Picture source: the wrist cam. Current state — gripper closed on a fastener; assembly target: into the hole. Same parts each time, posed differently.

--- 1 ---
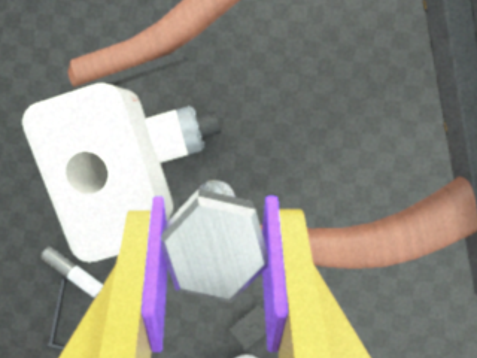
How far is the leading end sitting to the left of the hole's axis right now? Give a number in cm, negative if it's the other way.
-3.15

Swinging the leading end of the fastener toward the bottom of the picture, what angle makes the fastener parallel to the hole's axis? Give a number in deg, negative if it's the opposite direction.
1

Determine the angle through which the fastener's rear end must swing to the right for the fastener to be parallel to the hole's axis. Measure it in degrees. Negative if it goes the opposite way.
0

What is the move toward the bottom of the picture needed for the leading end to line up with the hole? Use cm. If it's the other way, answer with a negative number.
-0.61

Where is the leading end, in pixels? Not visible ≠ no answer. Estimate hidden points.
[214, 200]

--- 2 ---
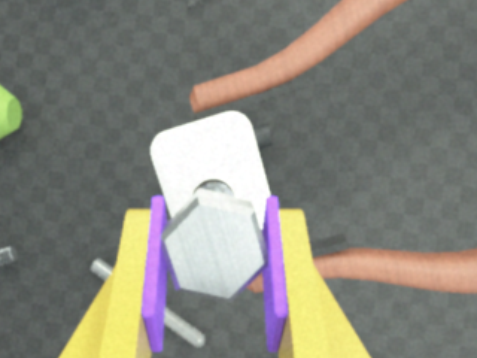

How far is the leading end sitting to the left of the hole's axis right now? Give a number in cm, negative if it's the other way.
-0.03

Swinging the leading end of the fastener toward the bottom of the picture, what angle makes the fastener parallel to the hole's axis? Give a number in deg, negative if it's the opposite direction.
0

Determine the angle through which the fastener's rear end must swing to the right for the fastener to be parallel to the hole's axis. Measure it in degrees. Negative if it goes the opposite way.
0

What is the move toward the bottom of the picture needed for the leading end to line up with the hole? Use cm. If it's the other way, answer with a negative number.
-0.01

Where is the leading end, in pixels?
[214, 201]

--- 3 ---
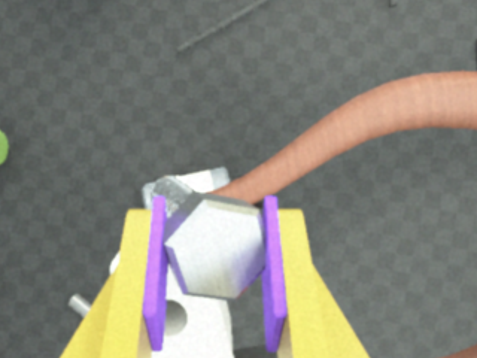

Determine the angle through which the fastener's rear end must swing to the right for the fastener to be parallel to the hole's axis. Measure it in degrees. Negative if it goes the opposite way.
-15

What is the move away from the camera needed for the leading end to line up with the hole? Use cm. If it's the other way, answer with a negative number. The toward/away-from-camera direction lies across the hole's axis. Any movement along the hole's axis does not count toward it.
3.14

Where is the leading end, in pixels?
[170, 195]

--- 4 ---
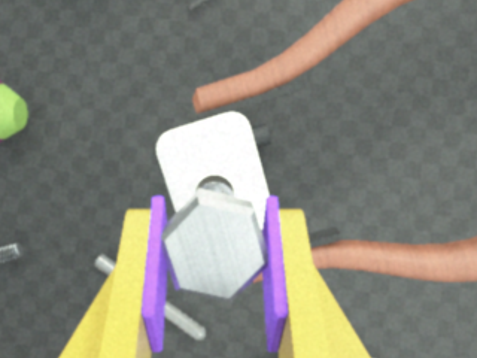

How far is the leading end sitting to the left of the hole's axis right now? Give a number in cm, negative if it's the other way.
0.00

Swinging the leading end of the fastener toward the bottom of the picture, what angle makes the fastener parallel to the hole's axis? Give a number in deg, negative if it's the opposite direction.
0

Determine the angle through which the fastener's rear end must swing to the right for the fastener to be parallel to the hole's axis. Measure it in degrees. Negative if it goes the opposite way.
0

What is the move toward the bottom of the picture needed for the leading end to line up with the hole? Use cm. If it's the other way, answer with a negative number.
0.00

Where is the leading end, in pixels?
[214, 201]
